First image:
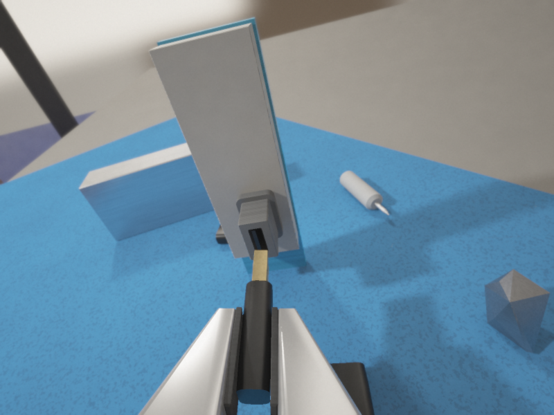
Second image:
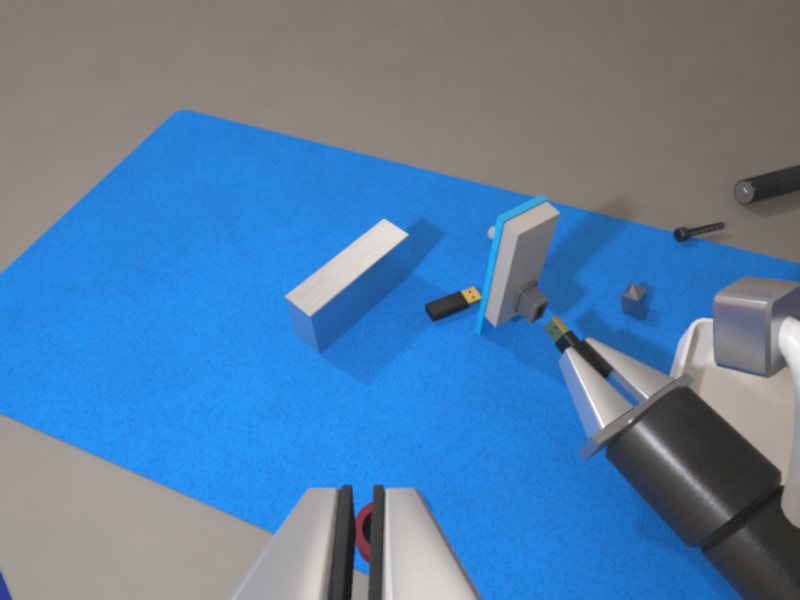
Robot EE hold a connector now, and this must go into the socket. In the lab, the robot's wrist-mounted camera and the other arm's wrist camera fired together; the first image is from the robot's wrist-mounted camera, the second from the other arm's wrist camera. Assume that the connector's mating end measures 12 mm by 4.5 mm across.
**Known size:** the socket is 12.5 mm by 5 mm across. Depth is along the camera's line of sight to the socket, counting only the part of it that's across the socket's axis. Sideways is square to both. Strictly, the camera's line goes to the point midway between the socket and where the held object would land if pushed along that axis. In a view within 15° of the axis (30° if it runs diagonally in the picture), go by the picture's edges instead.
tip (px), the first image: (261,260)
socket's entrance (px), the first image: (258,241)
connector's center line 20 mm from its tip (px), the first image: (258,316)
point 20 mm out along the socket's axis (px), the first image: (255,285)
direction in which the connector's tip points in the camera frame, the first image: [0.01, -0.69, 0.72]
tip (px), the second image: (550,321)
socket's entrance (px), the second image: (540,312)
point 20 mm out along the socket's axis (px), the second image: (562,334)
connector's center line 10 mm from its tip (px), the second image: (560,334)
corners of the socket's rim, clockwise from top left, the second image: (539,308), (545,304), (541,316), (535,319)
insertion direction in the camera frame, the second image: [-0.55, -0.67, 0.50]
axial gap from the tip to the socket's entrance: 8.4 mm
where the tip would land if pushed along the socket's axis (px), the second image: (541,312)
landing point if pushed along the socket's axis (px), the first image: (262,243)
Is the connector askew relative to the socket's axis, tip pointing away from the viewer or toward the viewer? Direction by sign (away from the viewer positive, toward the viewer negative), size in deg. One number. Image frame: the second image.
-5
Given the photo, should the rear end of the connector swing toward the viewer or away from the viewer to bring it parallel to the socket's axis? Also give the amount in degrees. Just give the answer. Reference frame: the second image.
5° toward
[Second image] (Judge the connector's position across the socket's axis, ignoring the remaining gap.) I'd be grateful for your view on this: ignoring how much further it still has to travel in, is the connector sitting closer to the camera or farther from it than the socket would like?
farther
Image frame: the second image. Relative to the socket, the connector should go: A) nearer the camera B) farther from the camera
A
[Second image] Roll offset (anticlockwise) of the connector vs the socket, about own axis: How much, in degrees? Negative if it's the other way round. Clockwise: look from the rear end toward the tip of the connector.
-12
